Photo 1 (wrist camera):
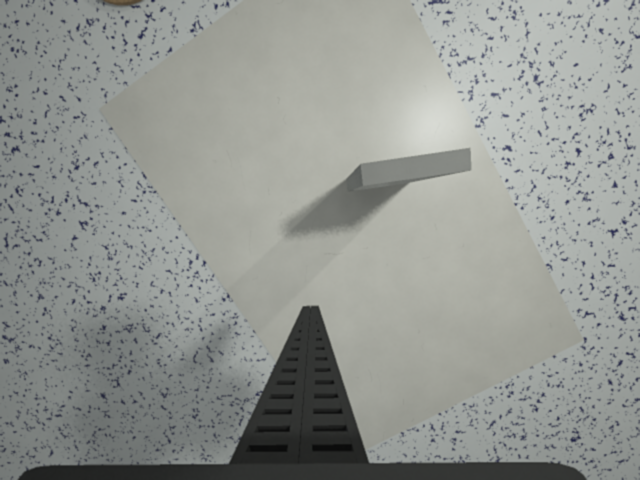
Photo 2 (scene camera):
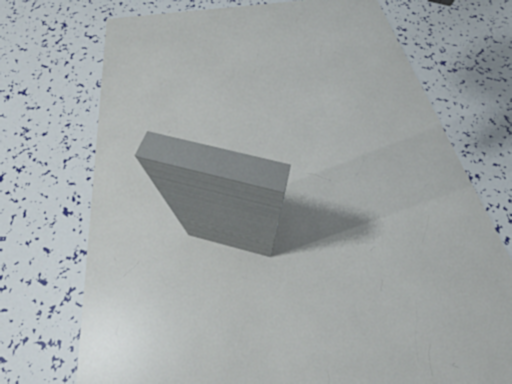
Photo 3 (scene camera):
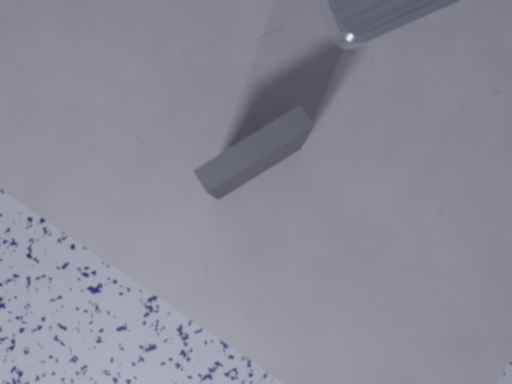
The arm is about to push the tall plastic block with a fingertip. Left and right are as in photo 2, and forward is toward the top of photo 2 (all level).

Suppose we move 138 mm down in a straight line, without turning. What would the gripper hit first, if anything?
Nothing
